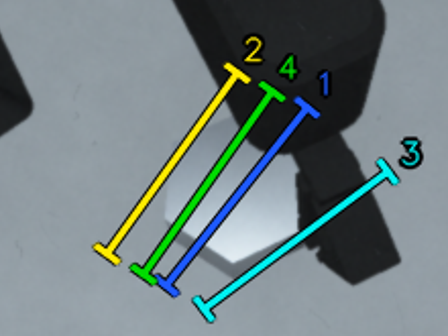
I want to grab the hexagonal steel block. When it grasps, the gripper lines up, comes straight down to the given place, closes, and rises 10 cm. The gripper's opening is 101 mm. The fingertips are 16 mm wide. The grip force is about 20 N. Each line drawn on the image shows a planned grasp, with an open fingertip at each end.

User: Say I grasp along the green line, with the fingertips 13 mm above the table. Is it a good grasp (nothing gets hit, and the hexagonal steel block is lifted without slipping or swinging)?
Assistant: Yes.
